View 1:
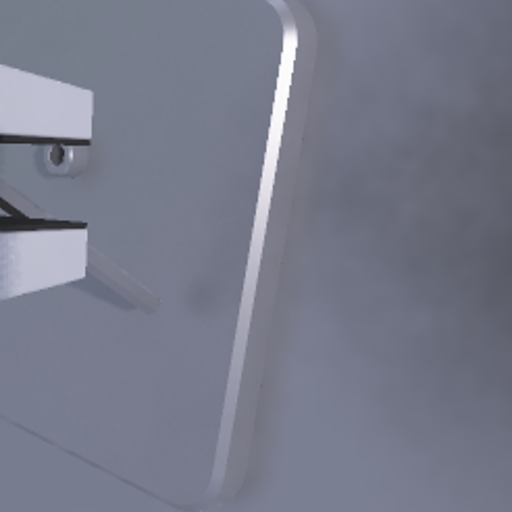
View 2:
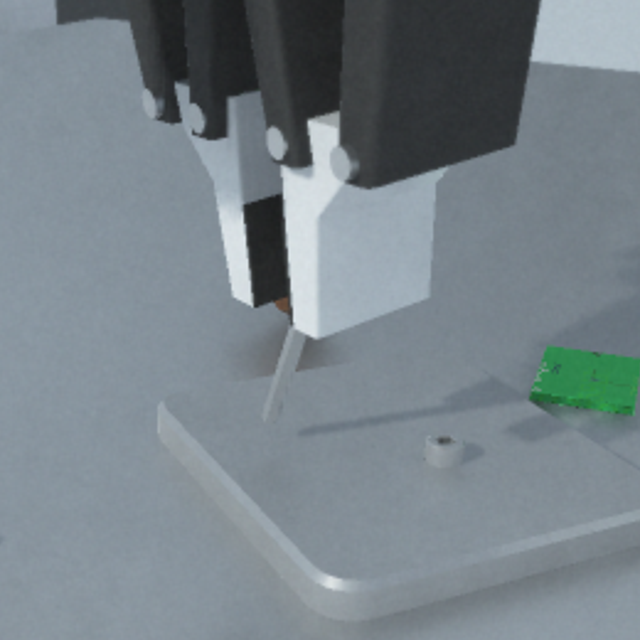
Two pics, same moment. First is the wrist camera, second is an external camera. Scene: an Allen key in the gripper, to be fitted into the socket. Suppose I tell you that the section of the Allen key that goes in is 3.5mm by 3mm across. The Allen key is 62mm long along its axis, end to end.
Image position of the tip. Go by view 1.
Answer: x=152, y=305
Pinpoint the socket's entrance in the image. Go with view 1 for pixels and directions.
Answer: x=56, y=154
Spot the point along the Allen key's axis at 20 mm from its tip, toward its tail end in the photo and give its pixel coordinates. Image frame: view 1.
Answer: x=81, y=252
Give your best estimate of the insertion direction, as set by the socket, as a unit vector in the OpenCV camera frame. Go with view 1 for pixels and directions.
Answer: [0.67, 0.07, 0.74]
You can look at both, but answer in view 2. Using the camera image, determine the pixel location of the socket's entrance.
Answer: x=445, y=440
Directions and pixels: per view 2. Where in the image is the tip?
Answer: x=269, y=418
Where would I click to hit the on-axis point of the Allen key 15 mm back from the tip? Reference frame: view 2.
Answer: x=286, y=366
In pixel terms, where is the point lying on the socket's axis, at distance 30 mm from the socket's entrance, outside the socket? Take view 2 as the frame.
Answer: x=463, y=289
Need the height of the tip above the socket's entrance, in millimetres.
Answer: 1.4
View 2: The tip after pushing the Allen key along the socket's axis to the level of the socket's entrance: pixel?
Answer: x=269, y=425
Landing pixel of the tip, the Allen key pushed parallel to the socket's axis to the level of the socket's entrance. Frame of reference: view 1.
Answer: x=158, y=304
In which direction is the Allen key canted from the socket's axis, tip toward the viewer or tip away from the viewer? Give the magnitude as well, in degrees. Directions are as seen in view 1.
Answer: 6 degrees away
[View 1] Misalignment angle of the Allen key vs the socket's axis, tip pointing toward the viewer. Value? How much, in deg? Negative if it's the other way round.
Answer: -6
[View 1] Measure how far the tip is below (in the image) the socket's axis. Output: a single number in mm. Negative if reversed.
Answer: 25.1
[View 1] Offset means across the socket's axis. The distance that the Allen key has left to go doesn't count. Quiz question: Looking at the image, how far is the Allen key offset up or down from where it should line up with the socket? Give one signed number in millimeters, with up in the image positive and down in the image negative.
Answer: -25.1 mm
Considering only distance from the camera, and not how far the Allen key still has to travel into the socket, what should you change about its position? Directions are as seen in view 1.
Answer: Move it farther from the camera
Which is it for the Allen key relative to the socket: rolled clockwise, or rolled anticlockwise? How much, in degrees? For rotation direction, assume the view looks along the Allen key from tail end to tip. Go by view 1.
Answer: Can't tell exactly from this view: somewhere between 7 degrees clockwise and 29 degrees anticlockwise. A closer look or another angle would help.
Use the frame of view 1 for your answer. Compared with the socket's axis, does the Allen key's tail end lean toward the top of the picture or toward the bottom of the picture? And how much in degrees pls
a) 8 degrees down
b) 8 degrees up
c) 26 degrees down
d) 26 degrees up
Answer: d
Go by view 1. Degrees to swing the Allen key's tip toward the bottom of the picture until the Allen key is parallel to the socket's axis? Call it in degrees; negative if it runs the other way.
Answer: -26
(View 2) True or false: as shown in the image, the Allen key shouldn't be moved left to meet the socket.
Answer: True
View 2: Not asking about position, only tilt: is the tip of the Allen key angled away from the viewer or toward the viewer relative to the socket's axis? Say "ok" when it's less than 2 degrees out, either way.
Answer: Away
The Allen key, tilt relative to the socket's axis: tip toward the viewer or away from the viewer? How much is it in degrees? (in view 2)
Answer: 23 degrees away
